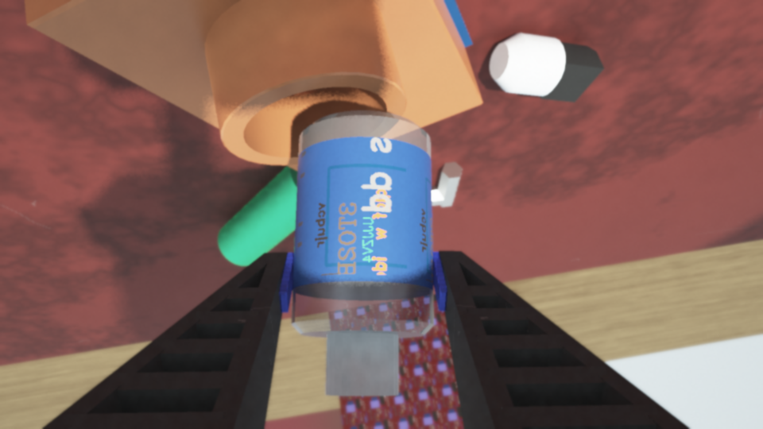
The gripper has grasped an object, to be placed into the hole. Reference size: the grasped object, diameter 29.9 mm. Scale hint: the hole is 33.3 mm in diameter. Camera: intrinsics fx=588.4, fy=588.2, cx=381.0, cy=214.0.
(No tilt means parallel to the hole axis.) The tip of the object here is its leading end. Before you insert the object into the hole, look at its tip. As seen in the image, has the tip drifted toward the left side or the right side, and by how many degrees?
The right side, 14 degrees
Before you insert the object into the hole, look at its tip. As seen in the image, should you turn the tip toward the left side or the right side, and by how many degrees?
The left side, 14 degrees
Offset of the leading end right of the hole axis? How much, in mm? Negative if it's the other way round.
10
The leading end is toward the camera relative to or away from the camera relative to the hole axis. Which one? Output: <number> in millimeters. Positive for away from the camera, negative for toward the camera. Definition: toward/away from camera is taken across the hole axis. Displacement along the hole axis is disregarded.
1
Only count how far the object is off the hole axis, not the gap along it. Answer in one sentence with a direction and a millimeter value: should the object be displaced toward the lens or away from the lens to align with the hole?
It should be displaced 1 mm toward the lens.
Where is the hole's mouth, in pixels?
(316, 125)
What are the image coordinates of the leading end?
(365, 134)
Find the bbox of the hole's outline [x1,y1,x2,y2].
[243, 87, 386, 157]
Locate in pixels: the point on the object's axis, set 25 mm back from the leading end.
(363, 241)
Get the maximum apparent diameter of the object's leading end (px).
113
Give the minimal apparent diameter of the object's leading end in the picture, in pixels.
44
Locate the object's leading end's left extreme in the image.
(309, 135)
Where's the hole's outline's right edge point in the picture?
(386, 108)
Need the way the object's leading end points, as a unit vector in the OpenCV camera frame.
[0.00, -0.96, 0.26]
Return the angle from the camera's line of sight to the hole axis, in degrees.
64
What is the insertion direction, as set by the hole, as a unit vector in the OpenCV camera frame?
[-0.24, -0.93, 0.27]
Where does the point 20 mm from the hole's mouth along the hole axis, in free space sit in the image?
(336, 206)
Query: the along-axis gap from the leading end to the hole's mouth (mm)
5
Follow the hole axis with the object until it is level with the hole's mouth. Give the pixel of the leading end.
(360, 117)
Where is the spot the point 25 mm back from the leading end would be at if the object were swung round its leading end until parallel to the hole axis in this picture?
(392, 237)
